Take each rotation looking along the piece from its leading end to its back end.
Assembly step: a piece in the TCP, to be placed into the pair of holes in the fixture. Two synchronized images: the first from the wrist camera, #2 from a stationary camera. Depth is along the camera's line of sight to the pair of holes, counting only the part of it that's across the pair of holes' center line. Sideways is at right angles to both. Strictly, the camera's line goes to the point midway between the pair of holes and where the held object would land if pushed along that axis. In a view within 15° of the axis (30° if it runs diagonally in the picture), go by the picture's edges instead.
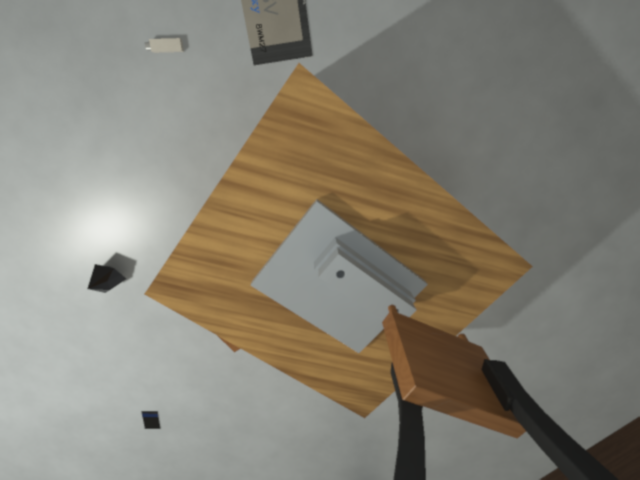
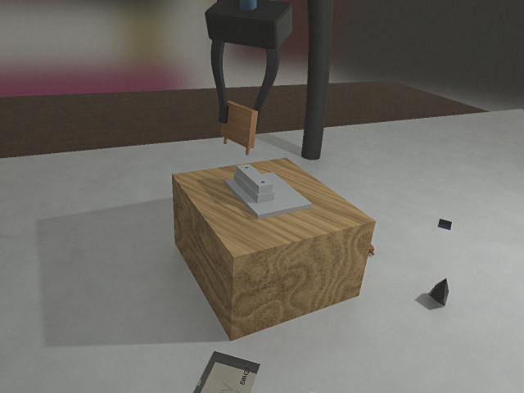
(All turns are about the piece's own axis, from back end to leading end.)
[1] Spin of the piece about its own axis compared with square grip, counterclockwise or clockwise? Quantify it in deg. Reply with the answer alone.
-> Counterclockwise, 26°
